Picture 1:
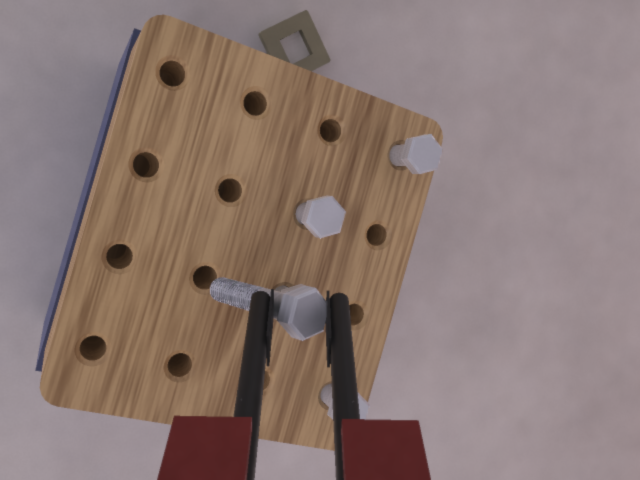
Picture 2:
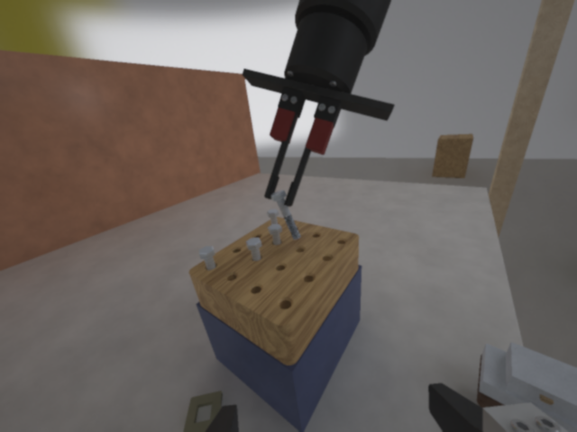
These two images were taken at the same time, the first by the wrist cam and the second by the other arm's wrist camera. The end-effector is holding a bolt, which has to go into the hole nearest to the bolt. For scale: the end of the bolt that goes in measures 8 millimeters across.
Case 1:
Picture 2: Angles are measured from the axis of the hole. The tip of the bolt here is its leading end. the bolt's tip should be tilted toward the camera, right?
no
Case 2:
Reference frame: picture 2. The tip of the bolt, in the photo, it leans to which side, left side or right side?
right
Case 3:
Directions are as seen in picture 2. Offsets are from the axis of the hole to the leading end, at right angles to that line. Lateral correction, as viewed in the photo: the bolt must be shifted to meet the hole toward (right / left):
Right
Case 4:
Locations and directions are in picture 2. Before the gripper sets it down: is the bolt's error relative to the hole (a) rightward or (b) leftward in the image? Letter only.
b
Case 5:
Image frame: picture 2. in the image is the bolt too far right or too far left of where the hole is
too far left
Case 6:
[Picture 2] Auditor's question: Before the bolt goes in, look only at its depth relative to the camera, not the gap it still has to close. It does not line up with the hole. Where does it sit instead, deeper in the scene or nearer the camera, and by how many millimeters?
Deeper in the scene, 2.6 mm
